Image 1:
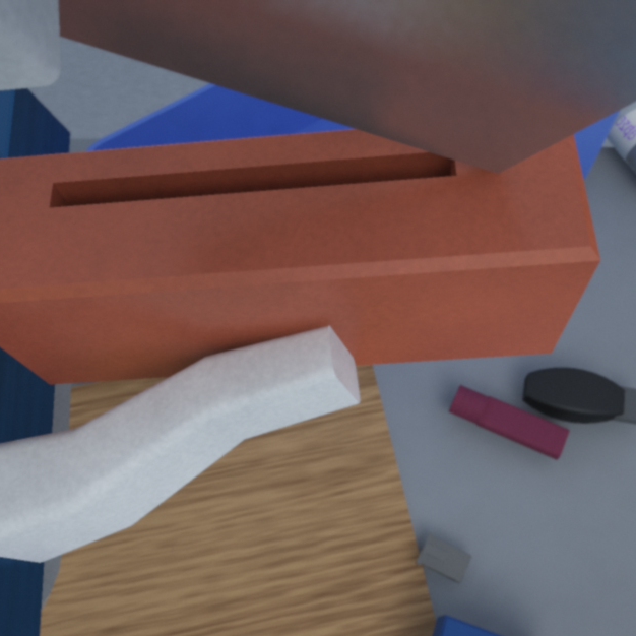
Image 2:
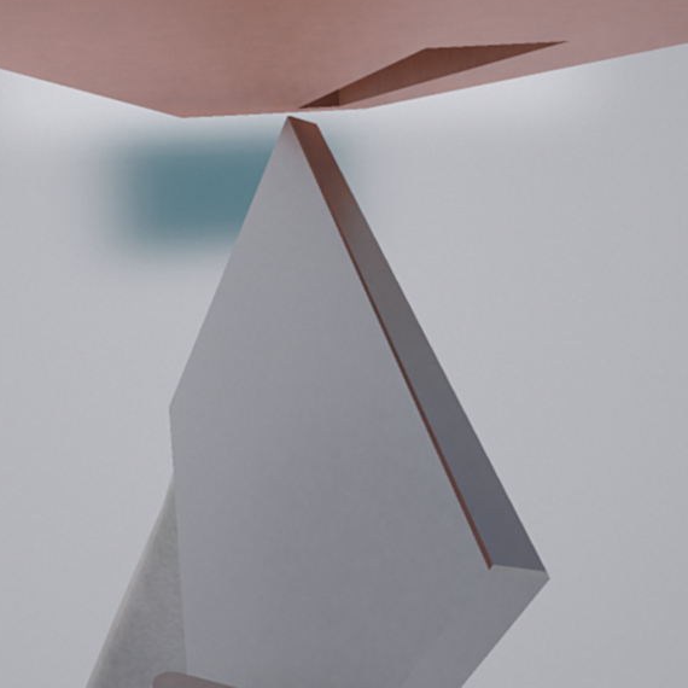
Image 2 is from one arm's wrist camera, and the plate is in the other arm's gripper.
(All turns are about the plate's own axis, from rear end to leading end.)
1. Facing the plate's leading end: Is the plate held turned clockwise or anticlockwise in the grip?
Anticlockwise

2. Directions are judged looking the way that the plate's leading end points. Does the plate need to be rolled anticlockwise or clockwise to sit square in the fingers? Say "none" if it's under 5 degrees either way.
Anticlockwise

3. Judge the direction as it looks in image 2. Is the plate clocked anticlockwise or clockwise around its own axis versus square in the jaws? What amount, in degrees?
15.1 degrees anticlockwise
